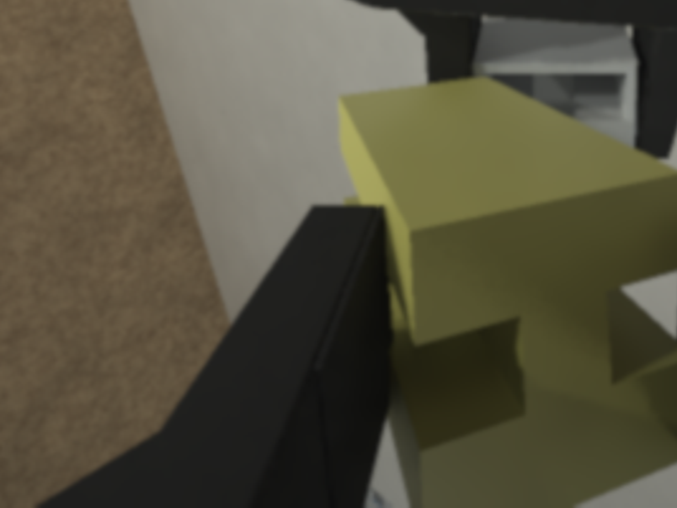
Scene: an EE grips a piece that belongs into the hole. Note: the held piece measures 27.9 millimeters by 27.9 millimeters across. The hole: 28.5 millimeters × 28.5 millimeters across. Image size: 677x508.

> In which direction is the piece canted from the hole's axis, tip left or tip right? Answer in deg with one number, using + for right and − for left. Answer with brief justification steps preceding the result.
Tip at [419, 160]
50 mm back along its center line: [506, 273]
If it were straight, that would be at [332, 414]
The difference has a component of 148.8 px right
At about 8.72 px/mm, that's 148.8 / 8.72 = 17.1 mm
Its rear end leans asin(17.1 / 50) = 20° that way, so its tip points left
So: -20
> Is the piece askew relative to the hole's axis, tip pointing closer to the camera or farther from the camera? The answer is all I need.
Farther
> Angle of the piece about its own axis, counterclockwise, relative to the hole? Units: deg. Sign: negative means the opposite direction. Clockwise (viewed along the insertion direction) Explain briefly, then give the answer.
Across its tip, its midline runs from [341, 173] to [489, 148]
Matched to the hole, that would run from [341, 173] to [489, 148]
So it's rolled about 0°
So: 0
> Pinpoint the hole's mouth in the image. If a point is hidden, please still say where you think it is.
[554, 137]
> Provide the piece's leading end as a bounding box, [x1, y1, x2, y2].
[338, 78, 493, 248]
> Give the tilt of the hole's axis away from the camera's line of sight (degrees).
31°
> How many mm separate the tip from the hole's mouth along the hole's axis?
10.2 mm
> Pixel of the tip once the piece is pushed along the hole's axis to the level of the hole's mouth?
[428, 131]
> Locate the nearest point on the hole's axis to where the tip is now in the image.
[554, 167]
